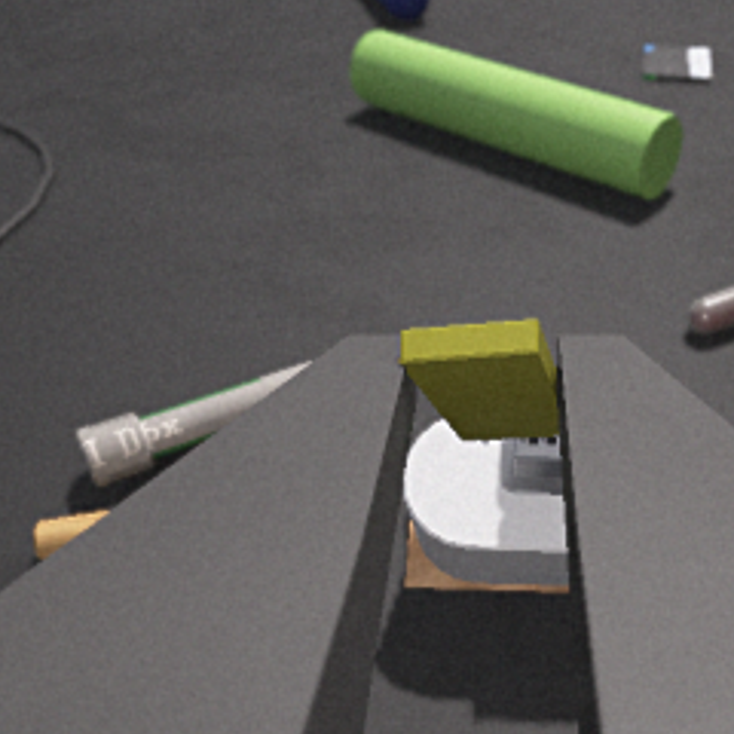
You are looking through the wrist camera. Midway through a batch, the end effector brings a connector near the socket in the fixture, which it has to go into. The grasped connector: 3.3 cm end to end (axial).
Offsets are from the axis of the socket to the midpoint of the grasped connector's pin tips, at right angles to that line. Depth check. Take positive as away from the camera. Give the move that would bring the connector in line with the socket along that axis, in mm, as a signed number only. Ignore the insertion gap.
+4

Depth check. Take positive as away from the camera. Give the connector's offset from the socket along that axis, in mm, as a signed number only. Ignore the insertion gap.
-4

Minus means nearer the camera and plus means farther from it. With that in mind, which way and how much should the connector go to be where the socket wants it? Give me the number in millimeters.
+4 mm

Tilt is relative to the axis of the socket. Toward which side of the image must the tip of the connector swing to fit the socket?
Left

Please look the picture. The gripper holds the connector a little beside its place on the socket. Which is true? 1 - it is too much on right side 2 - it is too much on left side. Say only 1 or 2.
2

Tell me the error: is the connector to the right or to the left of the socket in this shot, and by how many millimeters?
To the left, 6 millimeters

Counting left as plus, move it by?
-6 mm

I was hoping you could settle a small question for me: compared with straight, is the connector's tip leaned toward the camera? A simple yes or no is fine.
No

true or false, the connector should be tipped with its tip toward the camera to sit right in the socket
true

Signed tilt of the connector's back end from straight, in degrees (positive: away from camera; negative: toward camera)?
-7°
